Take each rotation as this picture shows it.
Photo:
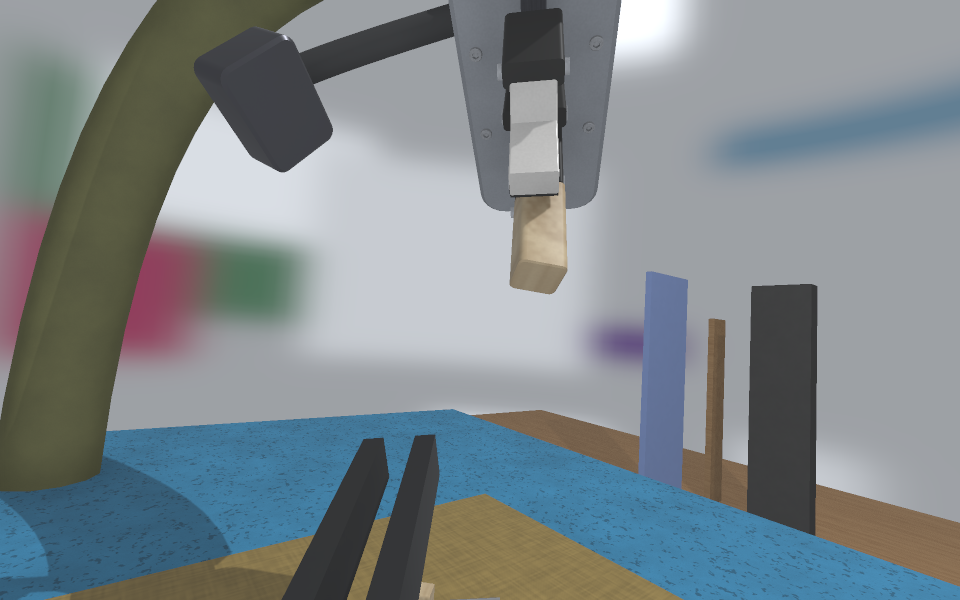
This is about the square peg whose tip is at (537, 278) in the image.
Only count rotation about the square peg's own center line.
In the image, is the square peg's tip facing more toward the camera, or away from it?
Toward
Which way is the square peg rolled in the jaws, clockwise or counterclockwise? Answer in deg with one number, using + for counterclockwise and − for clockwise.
-18
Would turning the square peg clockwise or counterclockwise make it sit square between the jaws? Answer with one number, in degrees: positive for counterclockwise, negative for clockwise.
18
